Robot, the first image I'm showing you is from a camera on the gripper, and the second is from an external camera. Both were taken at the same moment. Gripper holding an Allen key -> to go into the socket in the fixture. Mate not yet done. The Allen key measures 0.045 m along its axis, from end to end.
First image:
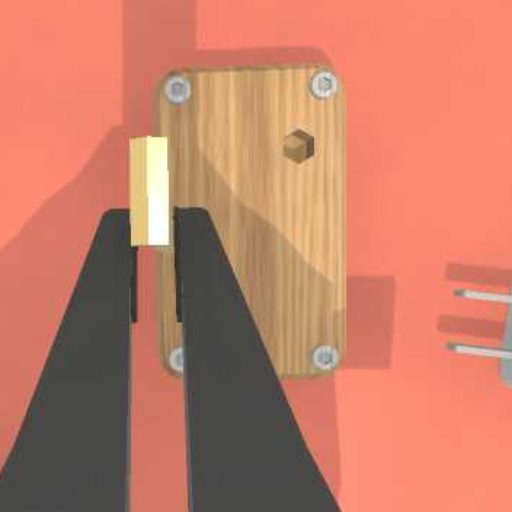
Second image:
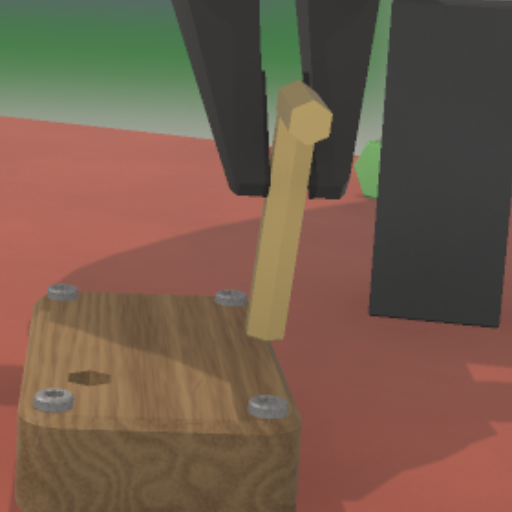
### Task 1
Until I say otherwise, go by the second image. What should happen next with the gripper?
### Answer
Tilt the Allen key's tail end 5° to the left and 3° away from the viewer, pivoting on its tip. Move the Allen key 29 mm to the left and 22 mm toward the viewer. Then guide it straight in.
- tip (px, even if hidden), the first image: [166, 238]
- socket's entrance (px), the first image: [298, 146]
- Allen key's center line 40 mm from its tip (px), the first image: [150, 224]
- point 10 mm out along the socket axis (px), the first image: [307, 140]
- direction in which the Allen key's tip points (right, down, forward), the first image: [0.14, -0.02, 0.99]
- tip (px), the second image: [263, 335]
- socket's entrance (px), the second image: [89, 378]
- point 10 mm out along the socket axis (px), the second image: [91, 318]
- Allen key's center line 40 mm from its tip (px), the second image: [298, 111]
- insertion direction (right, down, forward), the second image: [-0.04, 0.98, 0.19]
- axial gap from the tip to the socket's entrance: 2 mm
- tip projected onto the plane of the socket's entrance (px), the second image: [263, 346]
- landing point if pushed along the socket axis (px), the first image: [166, 238]
